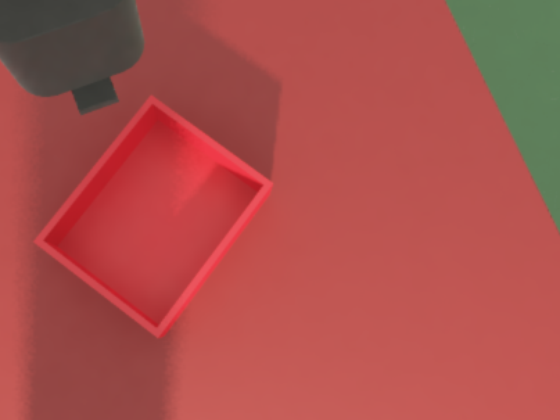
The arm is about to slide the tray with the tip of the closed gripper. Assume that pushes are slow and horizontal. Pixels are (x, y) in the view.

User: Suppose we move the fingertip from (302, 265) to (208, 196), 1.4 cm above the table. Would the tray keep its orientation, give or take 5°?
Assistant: No.
